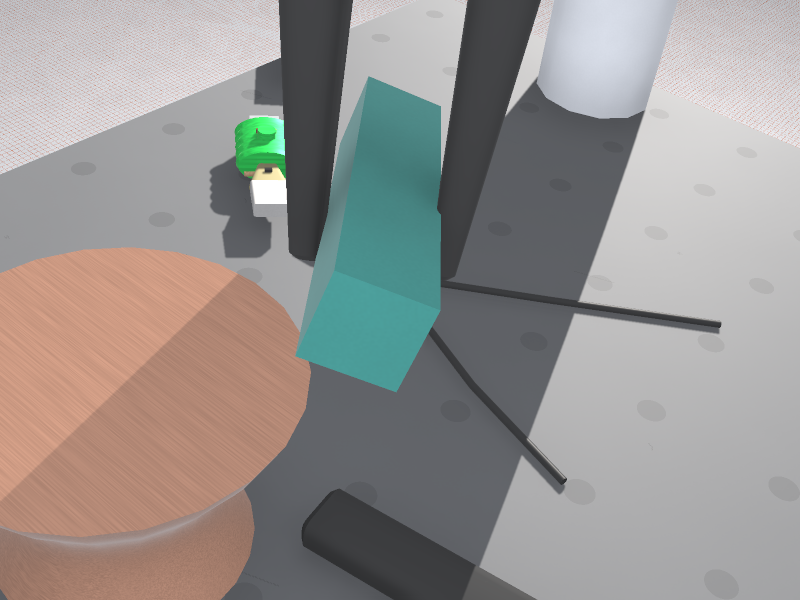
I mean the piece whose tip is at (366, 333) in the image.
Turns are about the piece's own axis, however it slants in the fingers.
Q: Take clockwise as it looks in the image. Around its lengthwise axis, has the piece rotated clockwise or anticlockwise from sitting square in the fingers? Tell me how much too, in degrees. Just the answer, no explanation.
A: Clockwise, 16°
